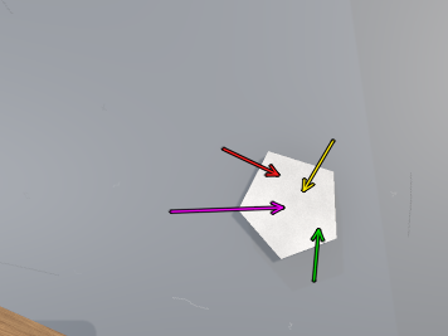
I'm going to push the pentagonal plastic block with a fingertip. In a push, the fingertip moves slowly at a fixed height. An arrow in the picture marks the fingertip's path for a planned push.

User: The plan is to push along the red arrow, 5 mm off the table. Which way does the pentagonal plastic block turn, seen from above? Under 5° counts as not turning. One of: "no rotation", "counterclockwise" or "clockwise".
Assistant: clockwise
